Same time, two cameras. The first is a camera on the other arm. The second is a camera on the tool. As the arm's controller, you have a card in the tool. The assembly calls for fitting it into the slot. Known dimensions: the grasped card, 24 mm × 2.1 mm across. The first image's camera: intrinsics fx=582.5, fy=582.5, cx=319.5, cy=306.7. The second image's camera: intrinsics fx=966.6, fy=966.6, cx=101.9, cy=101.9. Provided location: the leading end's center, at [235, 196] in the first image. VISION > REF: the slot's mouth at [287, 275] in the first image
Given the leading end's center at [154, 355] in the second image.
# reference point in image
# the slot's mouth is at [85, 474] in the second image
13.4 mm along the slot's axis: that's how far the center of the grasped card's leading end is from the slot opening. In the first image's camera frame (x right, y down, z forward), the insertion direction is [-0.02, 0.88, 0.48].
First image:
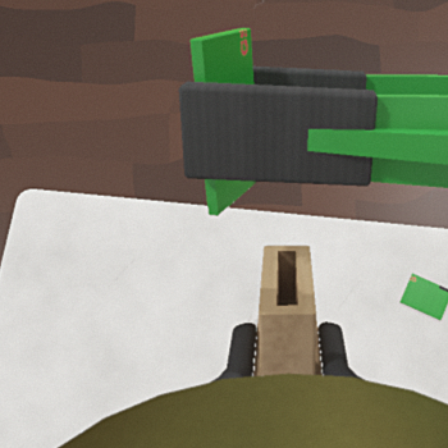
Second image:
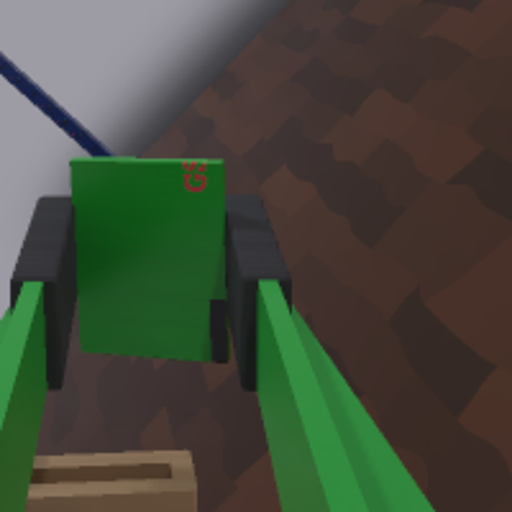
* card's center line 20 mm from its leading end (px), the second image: [148, 234]
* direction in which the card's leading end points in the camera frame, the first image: [0.00, 0.87, 0.50]
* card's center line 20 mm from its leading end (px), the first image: [228, 99]
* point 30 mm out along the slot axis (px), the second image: [76, 286]
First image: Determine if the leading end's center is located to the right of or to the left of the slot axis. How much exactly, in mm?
10.3 mm left
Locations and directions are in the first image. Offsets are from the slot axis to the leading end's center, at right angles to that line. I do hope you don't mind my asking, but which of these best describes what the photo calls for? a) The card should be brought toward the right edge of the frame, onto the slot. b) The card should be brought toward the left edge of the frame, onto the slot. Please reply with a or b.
a
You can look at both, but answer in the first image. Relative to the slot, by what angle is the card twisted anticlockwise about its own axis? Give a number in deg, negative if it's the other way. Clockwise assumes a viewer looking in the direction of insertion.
-18
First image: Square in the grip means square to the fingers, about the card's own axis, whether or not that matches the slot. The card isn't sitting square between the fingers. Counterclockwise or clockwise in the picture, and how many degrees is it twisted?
Clockwise, 14°
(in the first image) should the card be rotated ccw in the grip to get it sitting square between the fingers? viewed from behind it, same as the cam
yes
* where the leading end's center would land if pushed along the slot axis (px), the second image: [156, 432]
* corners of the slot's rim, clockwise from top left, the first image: [277, 251], [295, 251], [298, 305], [276, 305]
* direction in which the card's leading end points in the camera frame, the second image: [0.05, 0.98, 0.17]
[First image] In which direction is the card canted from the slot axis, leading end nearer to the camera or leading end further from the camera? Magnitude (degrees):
1° further
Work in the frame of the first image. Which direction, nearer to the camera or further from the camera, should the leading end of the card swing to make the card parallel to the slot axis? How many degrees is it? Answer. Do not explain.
1° nearer
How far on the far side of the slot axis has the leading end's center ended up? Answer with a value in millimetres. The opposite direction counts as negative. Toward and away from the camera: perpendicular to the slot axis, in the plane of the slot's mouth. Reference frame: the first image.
12.0
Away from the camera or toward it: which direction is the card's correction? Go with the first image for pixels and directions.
Toward the camera.
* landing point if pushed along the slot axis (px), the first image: [238, 253]
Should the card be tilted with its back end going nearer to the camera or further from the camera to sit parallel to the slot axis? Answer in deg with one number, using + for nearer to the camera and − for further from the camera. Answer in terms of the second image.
1
